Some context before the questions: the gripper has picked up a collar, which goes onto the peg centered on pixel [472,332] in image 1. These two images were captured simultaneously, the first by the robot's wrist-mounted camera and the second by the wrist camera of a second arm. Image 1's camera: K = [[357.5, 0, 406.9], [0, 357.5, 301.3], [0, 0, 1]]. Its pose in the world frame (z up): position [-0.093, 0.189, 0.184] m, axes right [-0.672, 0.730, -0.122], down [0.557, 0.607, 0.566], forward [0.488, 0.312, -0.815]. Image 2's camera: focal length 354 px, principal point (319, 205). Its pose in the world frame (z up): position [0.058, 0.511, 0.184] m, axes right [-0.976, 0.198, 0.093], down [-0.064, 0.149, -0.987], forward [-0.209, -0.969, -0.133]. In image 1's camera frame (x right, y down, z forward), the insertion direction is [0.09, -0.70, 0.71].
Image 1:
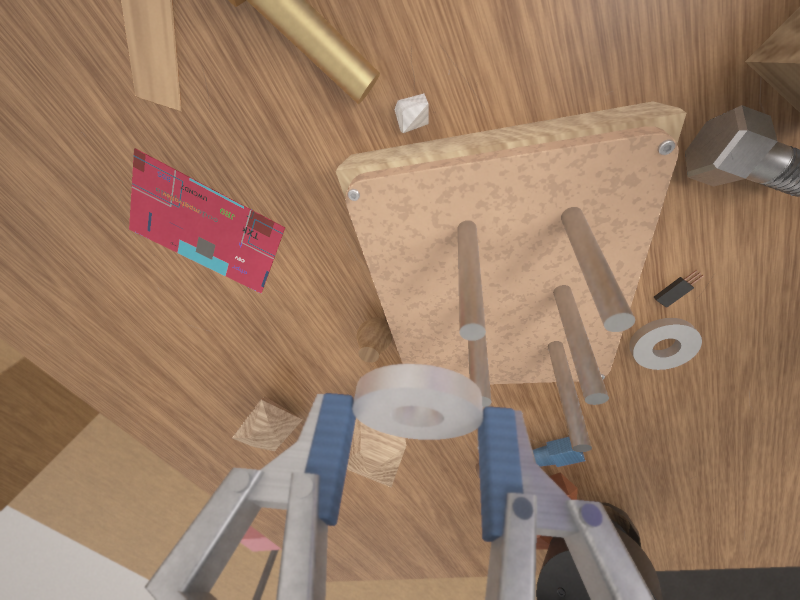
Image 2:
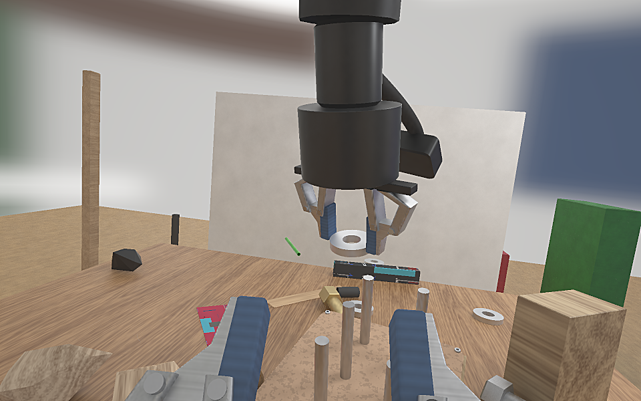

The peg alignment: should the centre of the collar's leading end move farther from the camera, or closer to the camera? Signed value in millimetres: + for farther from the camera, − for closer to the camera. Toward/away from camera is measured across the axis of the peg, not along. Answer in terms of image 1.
-1
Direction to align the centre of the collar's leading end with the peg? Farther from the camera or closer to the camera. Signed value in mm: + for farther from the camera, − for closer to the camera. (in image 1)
-1
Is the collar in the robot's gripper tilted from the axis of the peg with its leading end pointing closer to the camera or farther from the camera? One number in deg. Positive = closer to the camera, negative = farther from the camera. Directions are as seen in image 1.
+6
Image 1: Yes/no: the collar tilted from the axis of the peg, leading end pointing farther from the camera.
No
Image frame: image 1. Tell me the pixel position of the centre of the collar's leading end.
(418, 394)
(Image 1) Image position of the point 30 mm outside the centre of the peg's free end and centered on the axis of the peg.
(476, 416)
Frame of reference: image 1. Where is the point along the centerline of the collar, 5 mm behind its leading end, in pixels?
(417, 411)
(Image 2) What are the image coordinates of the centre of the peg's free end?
(368, 277)
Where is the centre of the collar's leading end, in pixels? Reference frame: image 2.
(351, 246)
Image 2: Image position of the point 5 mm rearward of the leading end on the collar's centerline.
(351, 241)
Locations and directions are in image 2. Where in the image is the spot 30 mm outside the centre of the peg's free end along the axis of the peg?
(370, 243)
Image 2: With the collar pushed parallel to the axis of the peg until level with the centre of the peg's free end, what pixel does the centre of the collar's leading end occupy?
(350, 272)
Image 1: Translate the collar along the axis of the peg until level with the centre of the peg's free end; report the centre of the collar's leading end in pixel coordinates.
(423, 332)
